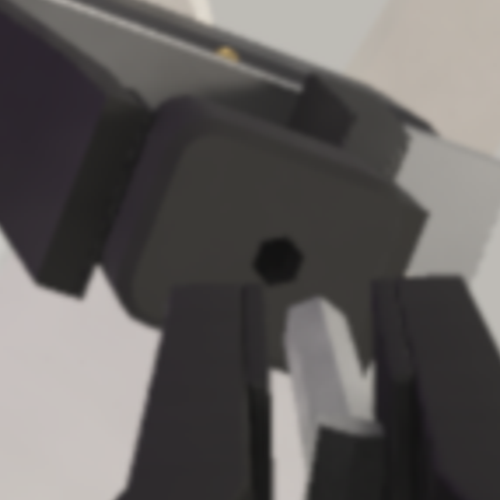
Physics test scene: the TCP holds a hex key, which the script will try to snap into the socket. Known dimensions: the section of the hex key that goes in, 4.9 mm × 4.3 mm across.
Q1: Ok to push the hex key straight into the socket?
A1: Not yet. Tilt the hex key's tail end 11° right and 5° down in the image, pivoting on its leading end. Twist it 12° clockwise, as seen from its tail end. Shift the hex key 10 mm right and 10 mm down in the image. Then slide it straight in.

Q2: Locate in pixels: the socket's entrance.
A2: (278, 261)

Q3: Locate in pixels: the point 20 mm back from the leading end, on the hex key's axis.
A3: (327, 382)

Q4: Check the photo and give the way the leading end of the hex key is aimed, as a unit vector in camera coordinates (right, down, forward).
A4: [-0.03, -0.02, 1.00]

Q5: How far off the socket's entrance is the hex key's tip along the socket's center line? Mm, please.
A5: 60 mm

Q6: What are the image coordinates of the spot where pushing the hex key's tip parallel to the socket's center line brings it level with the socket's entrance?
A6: (181, 171)

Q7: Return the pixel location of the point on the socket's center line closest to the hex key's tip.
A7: (439, 442)

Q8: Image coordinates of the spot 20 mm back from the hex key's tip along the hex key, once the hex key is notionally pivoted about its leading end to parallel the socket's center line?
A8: (379, 404)
